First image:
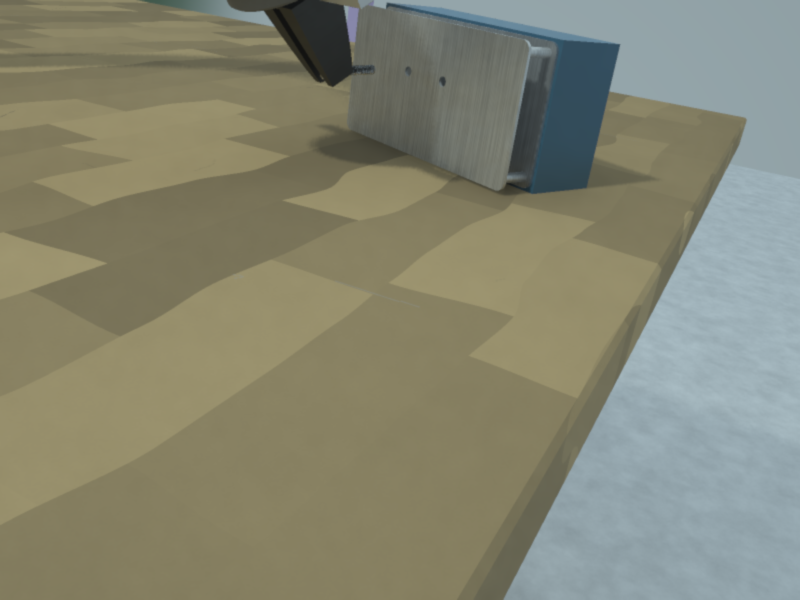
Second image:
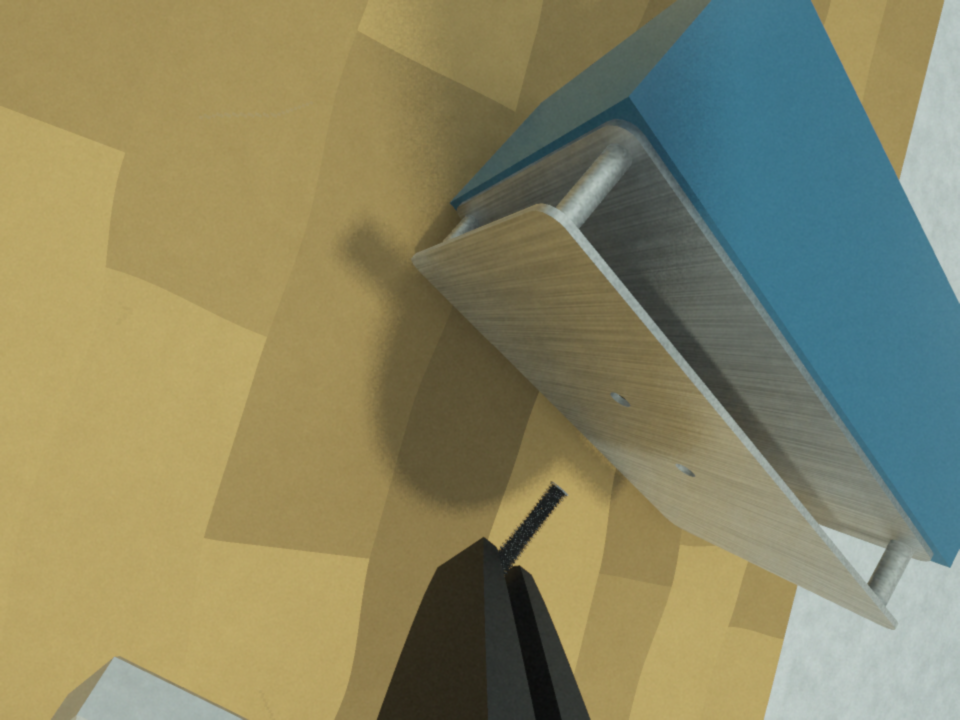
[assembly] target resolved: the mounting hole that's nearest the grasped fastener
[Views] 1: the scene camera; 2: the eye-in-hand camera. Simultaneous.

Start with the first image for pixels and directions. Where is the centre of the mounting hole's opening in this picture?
(408, 71)
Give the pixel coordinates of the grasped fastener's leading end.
(372, 69)
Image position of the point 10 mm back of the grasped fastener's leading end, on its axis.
(357, 70)
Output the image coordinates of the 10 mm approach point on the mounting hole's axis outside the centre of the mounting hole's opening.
(393, 70)
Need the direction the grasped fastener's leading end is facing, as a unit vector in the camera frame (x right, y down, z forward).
[0.78, -0.21, 0.58]
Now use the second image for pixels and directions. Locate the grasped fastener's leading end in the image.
(560, 488)
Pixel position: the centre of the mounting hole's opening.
(620, 399)
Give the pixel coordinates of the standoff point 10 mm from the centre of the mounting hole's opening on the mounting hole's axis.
(595, 434)
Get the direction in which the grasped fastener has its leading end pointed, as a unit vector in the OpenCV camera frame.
[0.64, -0.75, 0.16]
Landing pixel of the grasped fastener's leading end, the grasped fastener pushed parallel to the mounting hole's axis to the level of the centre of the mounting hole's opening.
(622, 401)
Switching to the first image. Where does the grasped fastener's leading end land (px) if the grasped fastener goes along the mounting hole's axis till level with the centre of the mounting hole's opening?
(408, 70)
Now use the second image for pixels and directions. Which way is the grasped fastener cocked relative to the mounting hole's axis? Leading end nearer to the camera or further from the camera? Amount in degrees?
Nearer, 3°
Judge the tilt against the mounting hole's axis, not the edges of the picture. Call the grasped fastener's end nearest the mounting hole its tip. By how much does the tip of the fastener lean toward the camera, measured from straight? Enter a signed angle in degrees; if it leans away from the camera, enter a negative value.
3°
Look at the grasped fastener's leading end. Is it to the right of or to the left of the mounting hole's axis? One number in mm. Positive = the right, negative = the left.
0.6
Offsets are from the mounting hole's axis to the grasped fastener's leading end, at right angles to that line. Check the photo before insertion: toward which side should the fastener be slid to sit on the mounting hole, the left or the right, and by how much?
The left, 0.6 mm
